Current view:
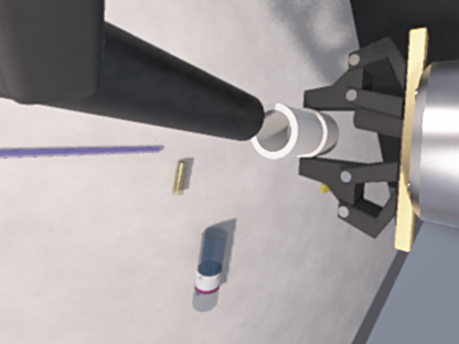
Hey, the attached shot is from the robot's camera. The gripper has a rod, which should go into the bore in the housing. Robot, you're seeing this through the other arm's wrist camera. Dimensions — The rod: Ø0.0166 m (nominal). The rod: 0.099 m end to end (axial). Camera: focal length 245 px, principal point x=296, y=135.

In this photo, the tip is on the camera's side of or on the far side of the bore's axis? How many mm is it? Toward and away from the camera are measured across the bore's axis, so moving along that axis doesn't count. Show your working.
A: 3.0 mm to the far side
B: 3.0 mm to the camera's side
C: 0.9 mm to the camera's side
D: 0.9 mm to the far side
Tip at x=243, y=117, bore at x=272, y=130
Gap along the axis ≈ 14.7 mm
Pushed straight in, it lands at x=267, y=120
Its miss has a component of 6.3 px away from the camera
Scale that way ≈ 2.13 px/mm
Offset = 6.3 / 2.13 = 3.0 mm
=> A
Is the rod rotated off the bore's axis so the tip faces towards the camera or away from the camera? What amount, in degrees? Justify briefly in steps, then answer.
If it were straight, the rod would be seen about 39° from end-on
It's seen about 37° from end-on
Its back end leans 39 - 37 = 2° towards the camera, so its tip points away from the camera
=> Away, 2°
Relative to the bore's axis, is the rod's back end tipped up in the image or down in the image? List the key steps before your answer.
Tip at x=243, y=117
30 mm back along its center line: x=168, y=92
If it were straight, that would be at x=162, y=106
The difference has a component of 14.9 px up in the image
At about 4.27 px/mm, that's 14.9 / 4.27 = 3.5 mm
Its back end leans asin(3.5 / 30) = 7° that way, so its tip points down in the image
=> Up
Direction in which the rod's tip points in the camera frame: [0.39, 0.13, 0.91]
